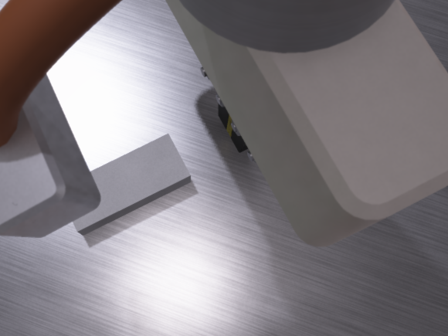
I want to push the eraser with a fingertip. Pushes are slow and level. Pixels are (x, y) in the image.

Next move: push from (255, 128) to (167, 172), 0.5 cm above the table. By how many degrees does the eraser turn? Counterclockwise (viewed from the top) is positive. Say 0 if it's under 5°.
0
